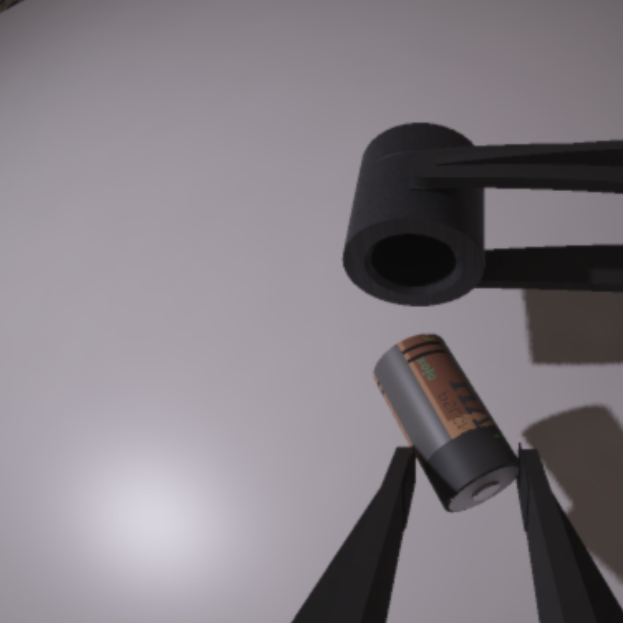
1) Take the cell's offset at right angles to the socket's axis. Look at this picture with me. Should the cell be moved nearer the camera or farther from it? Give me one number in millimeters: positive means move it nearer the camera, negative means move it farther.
+20.1 mm

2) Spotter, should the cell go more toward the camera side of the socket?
Yes

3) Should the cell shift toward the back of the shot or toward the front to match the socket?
Toward the front

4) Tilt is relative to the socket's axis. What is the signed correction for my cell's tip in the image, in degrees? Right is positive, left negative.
29.1°

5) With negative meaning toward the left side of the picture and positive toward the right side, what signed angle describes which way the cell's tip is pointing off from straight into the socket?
-29.1°

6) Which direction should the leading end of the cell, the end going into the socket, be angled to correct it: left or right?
right

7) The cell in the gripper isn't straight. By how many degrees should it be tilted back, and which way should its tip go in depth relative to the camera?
7.1°, tip toward the camera

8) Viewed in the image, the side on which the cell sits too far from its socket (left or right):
Right

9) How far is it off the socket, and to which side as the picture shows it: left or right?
1.4 mm to the right

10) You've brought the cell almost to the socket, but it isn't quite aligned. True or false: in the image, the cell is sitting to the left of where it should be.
False
